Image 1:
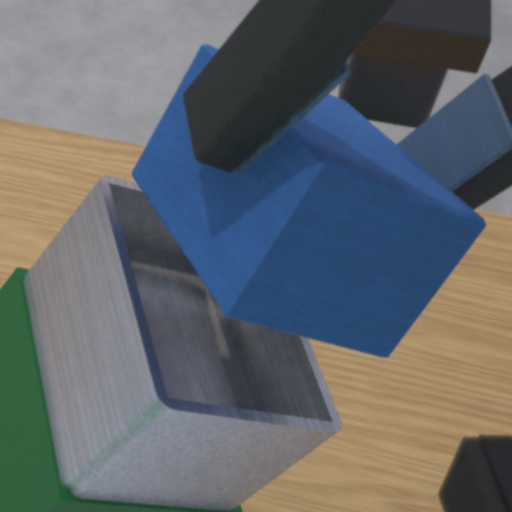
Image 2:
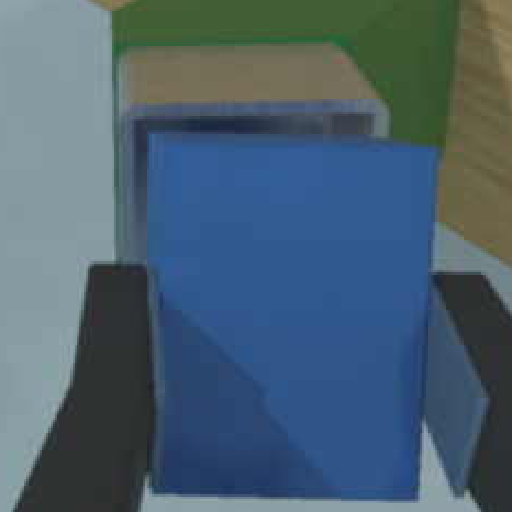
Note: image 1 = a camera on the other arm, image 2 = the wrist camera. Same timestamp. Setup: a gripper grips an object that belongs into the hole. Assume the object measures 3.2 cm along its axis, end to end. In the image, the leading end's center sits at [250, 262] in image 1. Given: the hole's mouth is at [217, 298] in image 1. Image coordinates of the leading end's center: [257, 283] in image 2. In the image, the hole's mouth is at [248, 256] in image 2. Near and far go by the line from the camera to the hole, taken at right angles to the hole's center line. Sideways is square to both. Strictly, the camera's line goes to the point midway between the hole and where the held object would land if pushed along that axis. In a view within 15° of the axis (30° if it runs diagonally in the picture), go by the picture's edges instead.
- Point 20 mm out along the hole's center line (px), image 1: [276, 240]
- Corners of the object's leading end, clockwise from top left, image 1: [133, 178], [267, 221], [381, 357], [226, 316]
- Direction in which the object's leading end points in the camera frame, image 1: [-0.42, 0.80, 0.42]
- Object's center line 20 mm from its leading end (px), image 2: [278, 307]
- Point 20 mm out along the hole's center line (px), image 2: [263, 310]
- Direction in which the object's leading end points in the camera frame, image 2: [0.00, -0.09, 1.00]
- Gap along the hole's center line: 12 mm
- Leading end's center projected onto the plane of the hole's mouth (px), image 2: [248, 253]
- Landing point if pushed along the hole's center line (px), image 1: [216, 296]
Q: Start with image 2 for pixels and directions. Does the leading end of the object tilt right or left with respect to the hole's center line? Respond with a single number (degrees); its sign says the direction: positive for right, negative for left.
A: -6
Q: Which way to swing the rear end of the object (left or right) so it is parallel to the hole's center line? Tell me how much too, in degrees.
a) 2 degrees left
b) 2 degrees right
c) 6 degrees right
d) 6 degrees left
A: d
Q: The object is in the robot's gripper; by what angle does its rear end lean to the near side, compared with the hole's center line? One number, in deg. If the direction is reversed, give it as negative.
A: 17
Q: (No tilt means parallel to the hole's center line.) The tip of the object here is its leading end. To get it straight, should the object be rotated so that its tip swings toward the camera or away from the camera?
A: Toward the camera
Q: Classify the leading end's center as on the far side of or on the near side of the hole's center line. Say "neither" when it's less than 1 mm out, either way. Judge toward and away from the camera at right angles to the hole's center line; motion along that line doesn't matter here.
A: neither
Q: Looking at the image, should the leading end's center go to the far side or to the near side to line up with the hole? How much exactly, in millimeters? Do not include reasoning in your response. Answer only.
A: 1 mm to the far side
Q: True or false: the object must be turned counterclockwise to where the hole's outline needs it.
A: True
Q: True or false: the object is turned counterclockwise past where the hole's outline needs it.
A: False
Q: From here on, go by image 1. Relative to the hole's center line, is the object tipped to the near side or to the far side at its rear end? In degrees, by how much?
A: 13 degrees to the far side
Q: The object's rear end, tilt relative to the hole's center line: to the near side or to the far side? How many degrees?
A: 13 degrees to the far side
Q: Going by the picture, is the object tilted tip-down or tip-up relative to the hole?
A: tip-down
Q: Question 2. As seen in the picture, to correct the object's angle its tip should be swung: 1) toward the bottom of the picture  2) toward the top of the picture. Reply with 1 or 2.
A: 2
